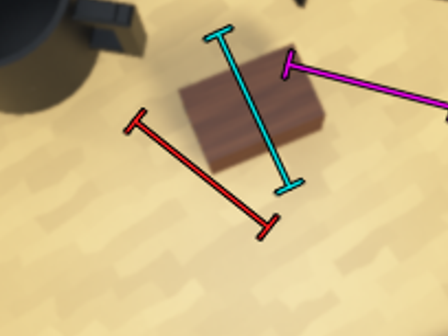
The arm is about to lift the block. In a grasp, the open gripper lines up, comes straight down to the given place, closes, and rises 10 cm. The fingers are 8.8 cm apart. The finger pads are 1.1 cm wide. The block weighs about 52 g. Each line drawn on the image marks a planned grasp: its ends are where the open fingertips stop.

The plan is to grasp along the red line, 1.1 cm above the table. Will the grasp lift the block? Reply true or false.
false
